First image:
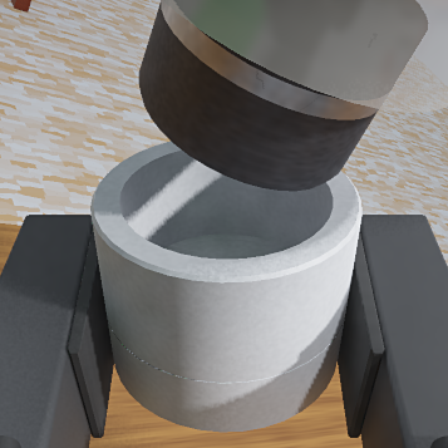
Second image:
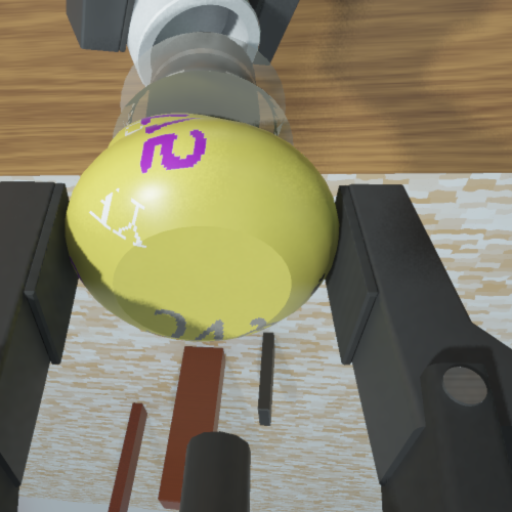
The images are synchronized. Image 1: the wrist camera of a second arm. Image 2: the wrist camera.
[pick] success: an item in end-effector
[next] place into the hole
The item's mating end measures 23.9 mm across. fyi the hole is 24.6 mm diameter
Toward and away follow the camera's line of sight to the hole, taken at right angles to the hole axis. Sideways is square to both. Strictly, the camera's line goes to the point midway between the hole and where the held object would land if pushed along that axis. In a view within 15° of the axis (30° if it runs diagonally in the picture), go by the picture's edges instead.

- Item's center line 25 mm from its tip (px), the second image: [203, 143]
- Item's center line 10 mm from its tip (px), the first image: [281, 35]
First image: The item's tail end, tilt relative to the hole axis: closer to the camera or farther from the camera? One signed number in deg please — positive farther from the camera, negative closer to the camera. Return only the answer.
-5
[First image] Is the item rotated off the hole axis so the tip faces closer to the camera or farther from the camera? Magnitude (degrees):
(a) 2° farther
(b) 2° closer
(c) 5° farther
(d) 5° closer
c
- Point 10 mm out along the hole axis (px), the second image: [213, 80]
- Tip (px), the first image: [242, 120]
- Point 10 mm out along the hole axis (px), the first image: [226, 113]
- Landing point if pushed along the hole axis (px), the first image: [240, 189]
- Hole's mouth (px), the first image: [226, 195]
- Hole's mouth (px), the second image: [200, 53]
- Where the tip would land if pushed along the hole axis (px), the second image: [192, 56]
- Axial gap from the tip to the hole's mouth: 8.6 mm
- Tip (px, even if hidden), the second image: [203, 80]
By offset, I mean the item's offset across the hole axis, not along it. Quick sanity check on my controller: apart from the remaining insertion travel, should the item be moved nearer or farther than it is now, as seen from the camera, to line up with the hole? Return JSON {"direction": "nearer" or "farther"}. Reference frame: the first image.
{"direction": "nearer"}
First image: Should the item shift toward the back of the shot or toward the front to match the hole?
Toward the front
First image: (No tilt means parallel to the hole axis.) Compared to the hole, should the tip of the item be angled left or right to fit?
Right.
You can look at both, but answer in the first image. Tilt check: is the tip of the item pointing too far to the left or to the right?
left
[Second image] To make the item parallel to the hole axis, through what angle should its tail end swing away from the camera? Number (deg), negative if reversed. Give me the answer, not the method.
+18
